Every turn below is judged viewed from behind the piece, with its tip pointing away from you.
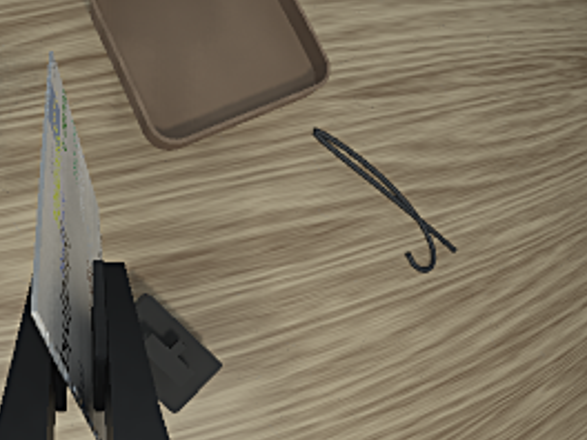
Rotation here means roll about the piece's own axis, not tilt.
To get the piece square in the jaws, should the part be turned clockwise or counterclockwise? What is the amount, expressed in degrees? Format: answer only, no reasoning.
clockwise, 14 deg
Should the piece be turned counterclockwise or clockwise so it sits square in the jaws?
clockwise
